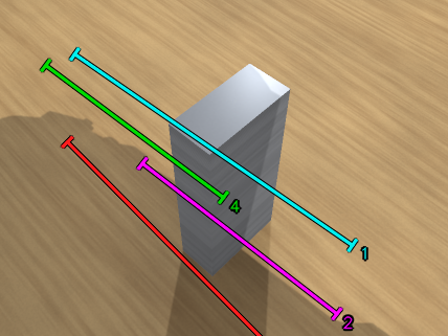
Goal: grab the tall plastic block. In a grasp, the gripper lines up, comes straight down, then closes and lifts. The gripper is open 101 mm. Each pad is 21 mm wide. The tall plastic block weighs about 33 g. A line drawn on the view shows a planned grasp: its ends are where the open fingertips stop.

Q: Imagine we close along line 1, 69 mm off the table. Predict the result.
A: It's held firmly, and lifts cleanly.
